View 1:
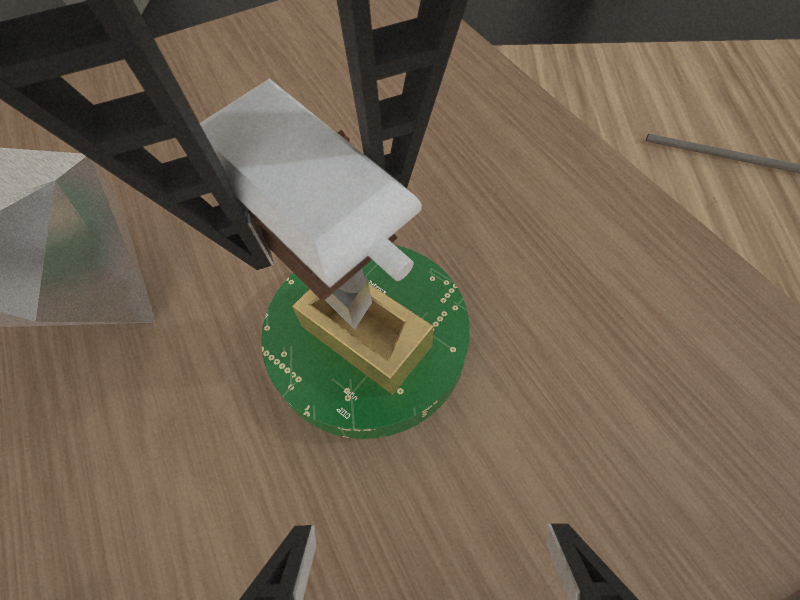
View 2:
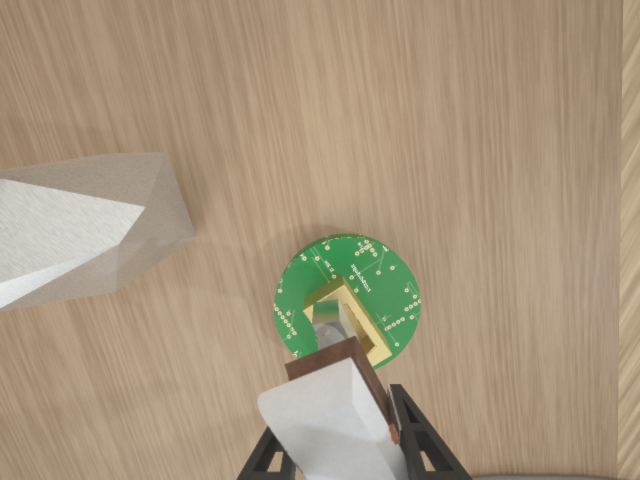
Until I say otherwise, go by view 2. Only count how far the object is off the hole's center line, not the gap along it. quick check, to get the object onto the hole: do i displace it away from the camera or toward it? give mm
away from the camera, 9 mm

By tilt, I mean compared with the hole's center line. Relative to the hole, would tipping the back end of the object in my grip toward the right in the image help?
Yes

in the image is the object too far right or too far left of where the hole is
too far left

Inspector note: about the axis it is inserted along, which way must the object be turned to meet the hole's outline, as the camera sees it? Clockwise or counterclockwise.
counterclockwise

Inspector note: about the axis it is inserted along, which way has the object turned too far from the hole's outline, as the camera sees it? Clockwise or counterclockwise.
clockwise

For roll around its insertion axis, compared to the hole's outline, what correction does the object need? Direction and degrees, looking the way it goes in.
Counterclockwise 8°

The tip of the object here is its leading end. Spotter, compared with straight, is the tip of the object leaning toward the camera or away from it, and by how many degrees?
Toward the camera, 6°

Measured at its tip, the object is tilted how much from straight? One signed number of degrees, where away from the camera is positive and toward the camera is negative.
-6°
